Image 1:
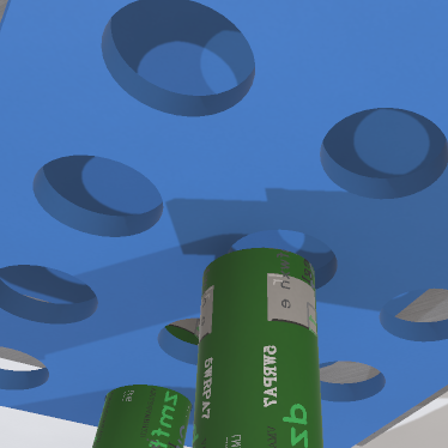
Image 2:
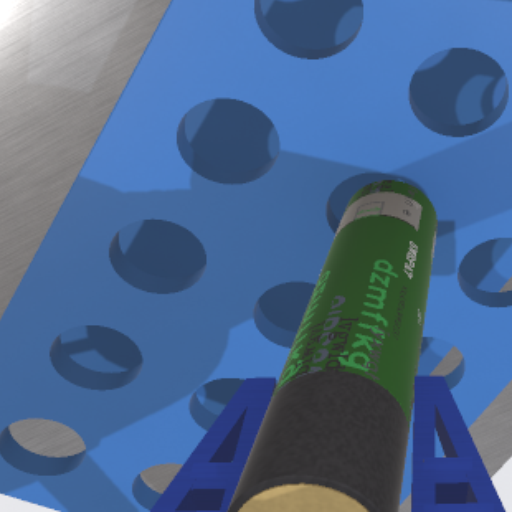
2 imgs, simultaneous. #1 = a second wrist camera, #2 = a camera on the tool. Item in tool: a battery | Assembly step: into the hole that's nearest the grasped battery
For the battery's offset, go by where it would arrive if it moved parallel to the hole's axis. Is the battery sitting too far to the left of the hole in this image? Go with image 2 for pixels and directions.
No
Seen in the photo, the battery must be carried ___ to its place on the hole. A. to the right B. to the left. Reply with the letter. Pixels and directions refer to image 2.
B
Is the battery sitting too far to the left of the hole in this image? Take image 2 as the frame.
No
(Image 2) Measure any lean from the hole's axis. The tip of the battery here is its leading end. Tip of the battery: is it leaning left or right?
Right.
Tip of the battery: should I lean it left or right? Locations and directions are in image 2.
Left.
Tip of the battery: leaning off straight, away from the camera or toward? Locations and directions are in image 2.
Away
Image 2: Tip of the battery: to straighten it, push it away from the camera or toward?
Toward
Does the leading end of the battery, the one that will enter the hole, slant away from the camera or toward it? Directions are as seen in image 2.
away
